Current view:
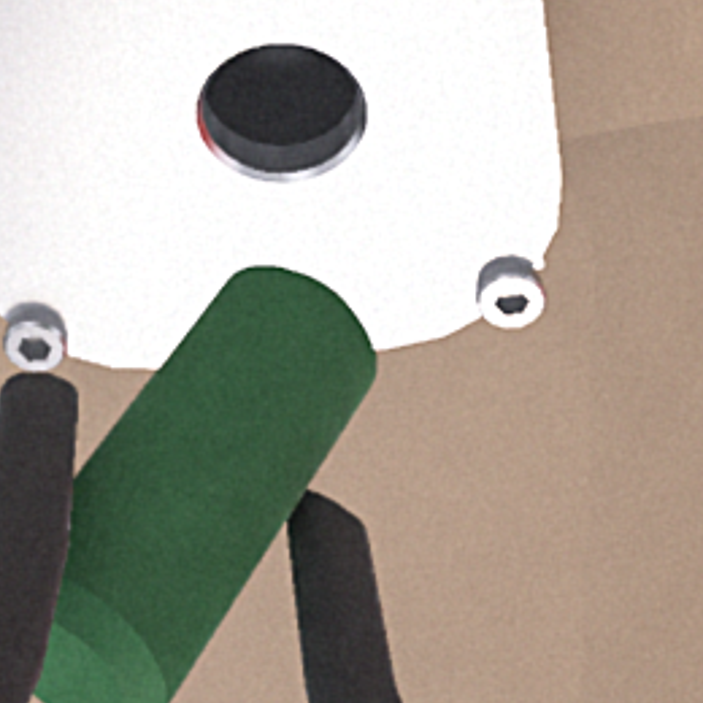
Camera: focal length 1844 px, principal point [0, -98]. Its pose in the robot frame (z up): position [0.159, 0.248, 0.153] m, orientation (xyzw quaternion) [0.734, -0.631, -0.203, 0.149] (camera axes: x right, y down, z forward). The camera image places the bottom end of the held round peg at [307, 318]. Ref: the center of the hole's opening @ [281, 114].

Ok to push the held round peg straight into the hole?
No. Tilt the held round peg's back end 28° right and 2° closer to the camera, pivoting on its tip. Move the held round peg 1.3 mm left and 1.1 mm closer to the camera. Then slide it straight in.

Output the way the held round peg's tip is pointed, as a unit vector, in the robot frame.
[0.14, -0.45, -0.88]

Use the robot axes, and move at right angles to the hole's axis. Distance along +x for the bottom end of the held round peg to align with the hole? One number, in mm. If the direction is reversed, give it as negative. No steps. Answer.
0.7

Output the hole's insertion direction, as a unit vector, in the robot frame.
[0.00, 0.00, -1.00]

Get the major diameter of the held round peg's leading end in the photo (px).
127 px

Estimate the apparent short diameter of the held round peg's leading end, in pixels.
79 px

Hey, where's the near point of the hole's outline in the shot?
[277, 48]

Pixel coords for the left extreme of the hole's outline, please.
[202, 117]

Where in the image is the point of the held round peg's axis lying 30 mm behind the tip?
[104, 608]

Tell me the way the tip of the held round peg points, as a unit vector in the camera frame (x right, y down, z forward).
[0.55, -0.47, 0.69]

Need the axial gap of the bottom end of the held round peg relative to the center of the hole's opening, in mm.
25.6 mm

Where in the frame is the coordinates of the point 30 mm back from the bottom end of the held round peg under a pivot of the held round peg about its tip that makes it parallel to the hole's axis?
[324, 644]

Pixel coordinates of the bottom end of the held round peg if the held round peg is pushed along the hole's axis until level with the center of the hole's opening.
[296, 124]

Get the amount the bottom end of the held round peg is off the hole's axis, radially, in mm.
1.7 mm
